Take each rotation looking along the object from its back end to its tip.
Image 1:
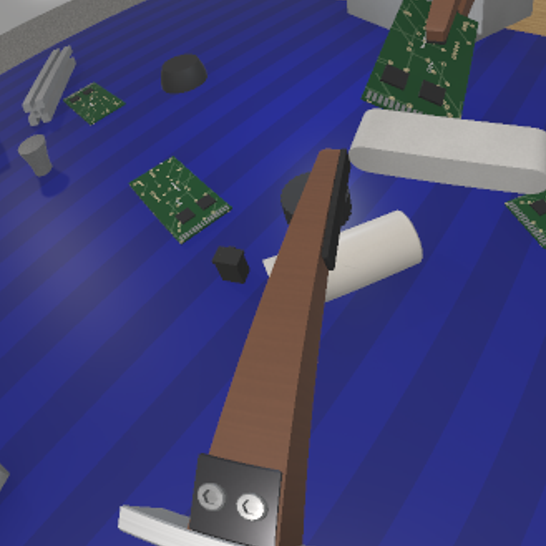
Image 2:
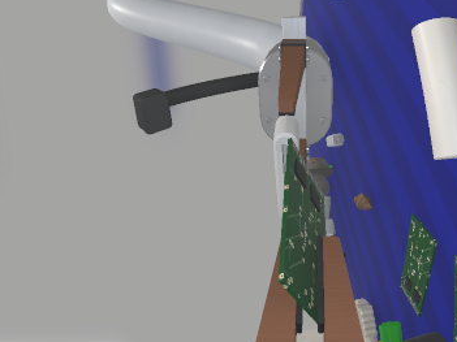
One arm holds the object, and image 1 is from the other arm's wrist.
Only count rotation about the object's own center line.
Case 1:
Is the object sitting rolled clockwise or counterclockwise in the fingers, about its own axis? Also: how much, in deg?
24° counterclockwise
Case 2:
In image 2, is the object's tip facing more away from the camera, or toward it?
Away
